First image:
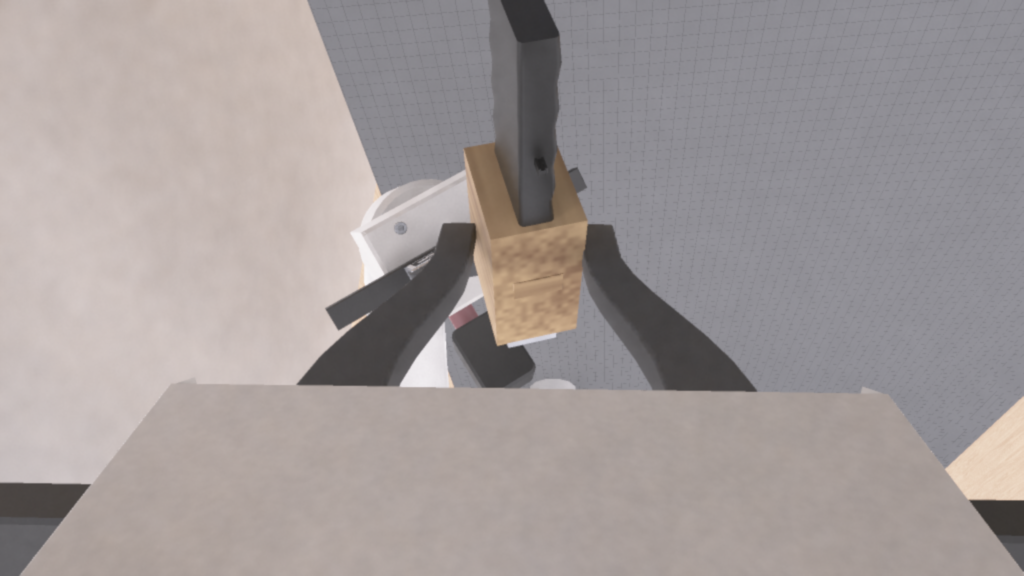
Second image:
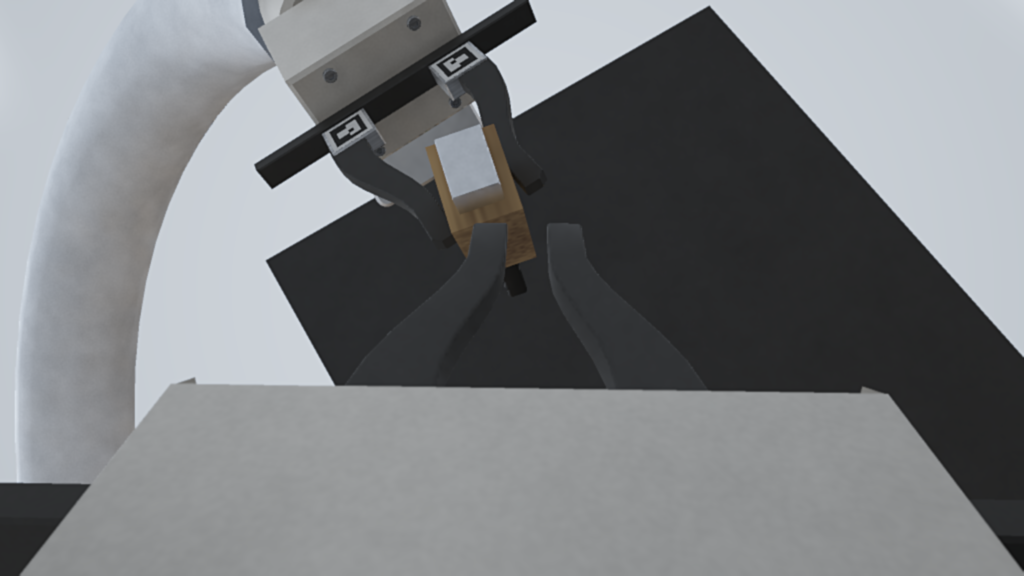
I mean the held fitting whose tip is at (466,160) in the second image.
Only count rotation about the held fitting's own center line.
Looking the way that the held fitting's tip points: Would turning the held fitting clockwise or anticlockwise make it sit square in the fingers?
Clockwise

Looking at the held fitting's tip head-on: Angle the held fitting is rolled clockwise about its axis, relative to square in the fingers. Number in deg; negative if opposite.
+15.0

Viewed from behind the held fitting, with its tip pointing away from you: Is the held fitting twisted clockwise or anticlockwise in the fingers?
Anticlockwise

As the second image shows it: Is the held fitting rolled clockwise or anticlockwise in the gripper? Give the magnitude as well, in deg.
15.0 degrees clockwise
